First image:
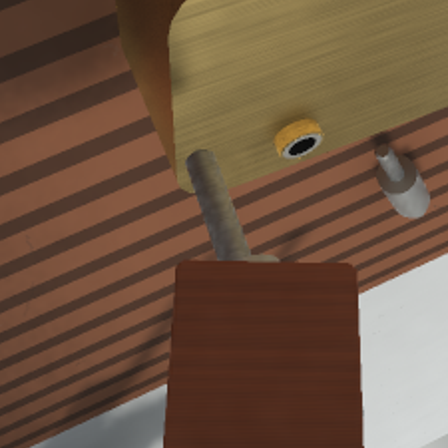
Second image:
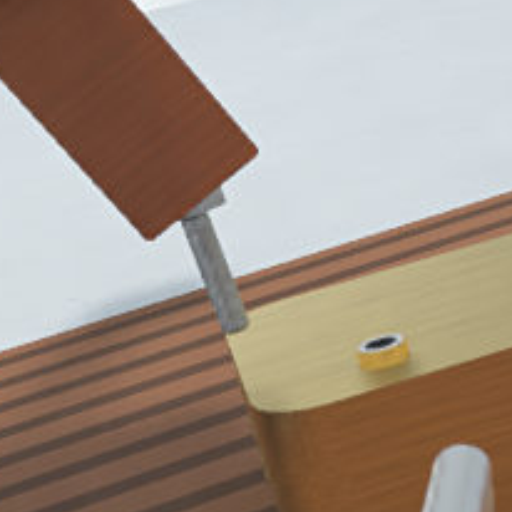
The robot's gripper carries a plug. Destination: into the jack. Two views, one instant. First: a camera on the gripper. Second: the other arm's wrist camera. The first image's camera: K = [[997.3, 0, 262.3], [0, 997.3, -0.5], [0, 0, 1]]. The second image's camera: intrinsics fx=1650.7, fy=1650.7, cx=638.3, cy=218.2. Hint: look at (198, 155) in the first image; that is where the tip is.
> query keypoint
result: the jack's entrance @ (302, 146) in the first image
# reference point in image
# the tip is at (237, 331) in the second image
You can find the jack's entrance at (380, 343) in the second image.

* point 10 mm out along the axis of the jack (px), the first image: (331, 203)
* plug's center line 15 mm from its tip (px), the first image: (234, 255)
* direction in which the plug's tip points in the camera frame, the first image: [-0.32, -0.70, 0.63]
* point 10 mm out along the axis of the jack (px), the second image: (363, 275)
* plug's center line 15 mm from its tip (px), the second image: (200, 233)
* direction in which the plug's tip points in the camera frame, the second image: [0.31, 0.93, 0.18]
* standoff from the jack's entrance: 0.0031 m
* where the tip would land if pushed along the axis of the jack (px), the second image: (243, 351)
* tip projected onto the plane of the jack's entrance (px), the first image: (190, 136)

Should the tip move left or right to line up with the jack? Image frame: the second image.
right

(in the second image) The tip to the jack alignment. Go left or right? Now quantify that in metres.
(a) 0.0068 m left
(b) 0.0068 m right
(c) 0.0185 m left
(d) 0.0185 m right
d

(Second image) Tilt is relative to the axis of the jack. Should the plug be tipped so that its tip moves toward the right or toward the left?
Its tip should move toward the left.

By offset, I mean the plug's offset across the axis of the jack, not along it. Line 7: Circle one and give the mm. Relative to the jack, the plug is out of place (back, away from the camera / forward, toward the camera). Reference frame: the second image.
Back, away from the camera, 14.3 mm

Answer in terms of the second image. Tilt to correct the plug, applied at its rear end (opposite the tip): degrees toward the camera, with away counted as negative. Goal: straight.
6°

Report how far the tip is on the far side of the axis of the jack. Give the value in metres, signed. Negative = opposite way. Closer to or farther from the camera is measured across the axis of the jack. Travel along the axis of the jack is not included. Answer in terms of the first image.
-0.0191

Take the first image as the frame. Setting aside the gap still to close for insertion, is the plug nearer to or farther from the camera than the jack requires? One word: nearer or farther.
nearer
